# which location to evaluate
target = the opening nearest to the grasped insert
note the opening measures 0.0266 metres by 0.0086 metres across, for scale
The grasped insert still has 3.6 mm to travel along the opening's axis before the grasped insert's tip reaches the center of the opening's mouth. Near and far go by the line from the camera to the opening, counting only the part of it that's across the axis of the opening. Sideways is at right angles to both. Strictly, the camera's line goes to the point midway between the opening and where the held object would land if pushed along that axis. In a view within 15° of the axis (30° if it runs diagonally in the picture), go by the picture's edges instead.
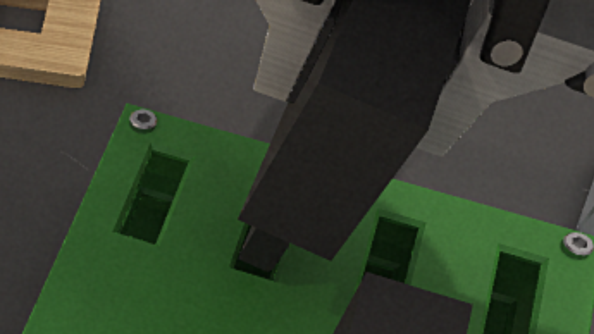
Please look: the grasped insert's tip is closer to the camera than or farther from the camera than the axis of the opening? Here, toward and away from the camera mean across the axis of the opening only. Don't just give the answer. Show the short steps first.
Tip at [268, 228], opening at [269, 227]
Gap along the axis ≈ 3.6 mm
Pushed straight in, it lands at [263, 239]
Its miss has a component of 13.6 px closer to the camera
Scale that way ≈ 3.5 px/mm
Offset = 13.6 / 3.5 = 3.9 mm
Answer: closer

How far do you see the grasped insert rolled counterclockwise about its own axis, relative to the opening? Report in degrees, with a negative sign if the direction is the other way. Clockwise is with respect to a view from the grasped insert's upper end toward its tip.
-3

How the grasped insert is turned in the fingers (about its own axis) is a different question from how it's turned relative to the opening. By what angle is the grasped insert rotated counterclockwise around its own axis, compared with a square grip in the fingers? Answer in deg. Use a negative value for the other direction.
-3

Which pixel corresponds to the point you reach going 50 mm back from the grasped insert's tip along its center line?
[382, 48]

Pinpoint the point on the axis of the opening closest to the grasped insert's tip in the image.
[273, 216]
